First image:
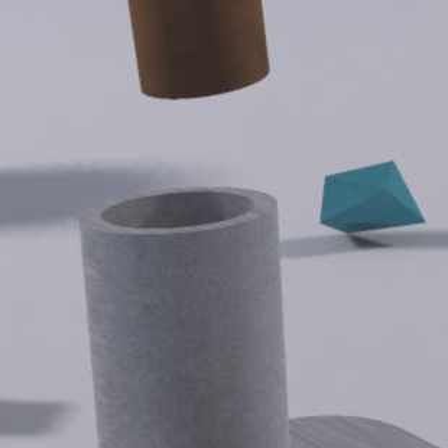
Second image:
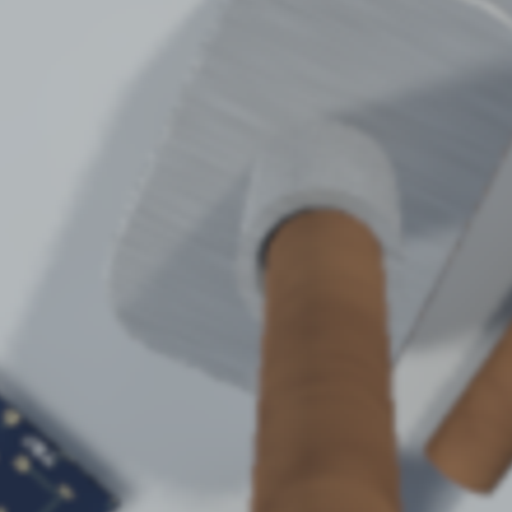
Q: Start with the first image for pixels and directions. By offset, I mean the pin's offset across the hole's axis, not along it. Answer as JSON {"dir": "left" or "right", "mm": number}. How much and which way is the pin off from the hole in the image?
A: {"dir": "right", "mm": 3.7}
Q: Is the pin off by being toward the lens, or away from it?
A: Away from the lens, 3.4 mm.
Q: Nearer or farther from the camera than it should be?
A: farther
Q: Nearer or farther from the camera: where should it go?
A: nearer
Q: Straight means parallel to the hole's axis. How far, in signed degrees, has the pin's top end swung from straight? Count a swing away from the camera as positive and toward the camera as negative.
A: -6°
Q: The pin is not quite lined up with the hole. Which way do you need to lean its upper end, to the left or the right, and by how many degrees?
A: To the right, 4°
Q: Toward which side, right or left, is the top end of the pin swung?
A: left
